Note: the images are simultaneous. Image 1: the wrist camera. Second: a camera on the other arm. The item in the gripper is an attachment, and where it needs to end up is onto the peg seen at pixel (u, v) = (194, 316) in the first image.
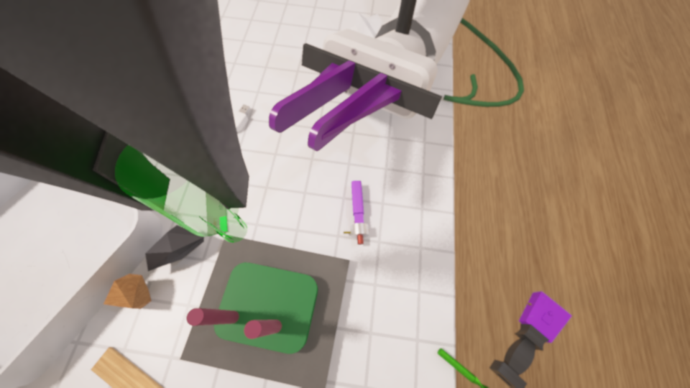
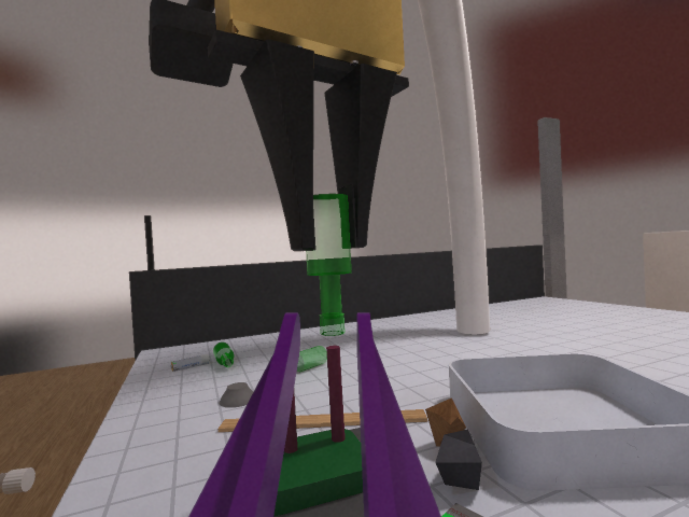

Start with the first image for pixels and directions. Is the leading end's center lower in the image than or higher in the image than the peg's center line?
higher
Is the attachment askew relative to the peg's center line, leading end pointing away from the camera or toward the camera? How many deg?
0 degrees
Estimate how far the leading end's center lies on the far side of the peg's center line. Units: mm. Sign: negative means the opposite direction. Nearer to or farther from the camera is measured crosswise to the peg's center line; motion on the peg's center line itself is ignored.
-7.4
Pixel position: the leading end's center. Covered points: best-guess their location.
[235, 230]
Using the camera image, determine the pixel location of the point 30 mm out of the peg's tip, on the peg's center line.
[166, 316]
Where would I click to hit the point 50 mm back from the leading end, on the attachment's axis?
[195, 195]
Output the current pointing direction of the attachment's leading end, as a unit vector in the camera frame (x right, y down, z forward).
[-0.02, 0.39, 0.92]
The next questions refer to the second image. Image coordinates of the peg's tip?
[333, 347]
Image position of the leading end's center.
[332, 333]
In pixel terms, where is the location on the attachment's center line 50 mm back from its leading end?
[327, 245]
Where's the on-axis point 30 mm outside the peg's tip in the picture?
[330, 304]
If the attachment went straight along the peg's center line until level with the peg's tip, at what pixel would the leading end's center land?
[334, 369]
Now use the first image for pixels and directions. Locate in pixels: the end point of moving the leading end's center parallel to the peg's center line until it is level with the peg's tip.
[245, 239]
